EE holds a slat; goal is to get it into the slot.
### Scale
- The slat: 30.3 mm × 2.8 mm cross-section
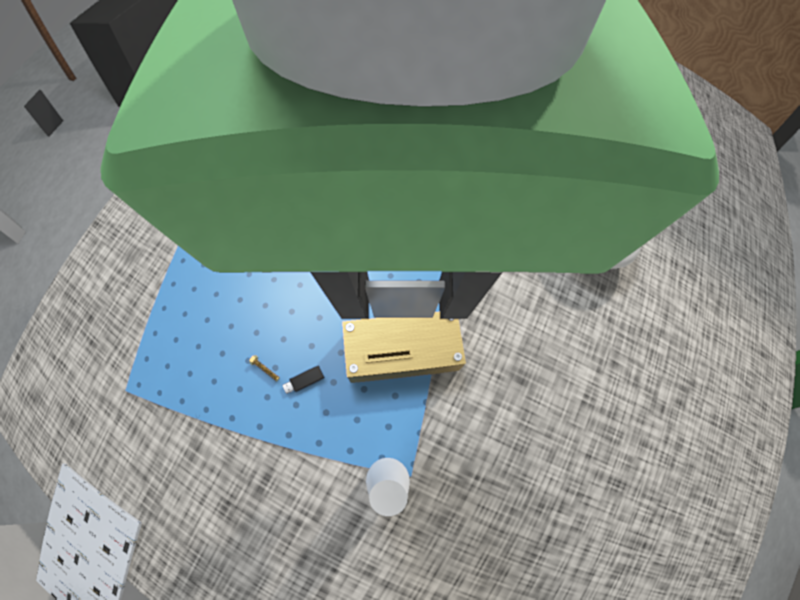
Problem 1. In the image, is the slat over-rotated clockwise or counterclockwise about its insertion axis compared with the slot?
clockwise

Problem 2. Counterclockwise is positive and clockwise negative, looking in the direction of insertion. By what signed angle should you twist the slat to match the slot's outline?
+7°

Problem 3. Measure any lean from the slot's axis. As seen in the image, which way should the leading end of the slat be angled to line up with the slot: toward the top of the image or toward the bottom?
bottom

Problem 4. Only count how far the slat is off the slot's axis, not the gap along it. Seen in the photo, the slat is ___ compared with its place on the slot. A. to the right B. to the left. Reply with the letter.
A

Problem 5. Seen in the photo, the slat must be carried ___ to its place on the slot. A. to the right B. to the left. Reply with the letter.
B

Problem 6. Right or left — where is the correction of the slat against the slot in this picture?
Left

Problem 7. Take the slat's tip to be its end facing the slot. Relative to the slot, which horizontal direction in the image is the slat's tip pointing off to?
Right

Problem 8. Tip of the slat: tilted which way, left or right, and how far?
2° to the right
